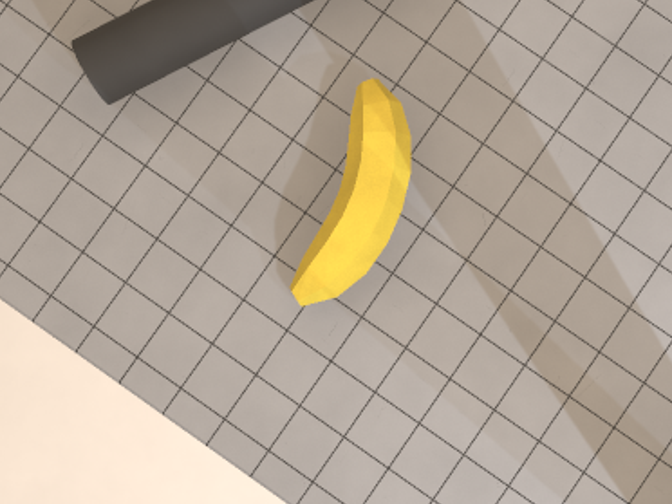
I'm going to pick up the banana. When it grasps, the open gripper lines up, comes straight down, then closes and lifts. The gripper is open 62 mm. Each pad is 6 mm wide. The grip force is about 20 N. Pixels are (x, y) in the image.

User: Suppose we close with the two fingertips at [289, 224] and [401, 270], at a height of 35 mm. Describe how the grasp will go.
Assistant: The fingers miss it, and close on air.
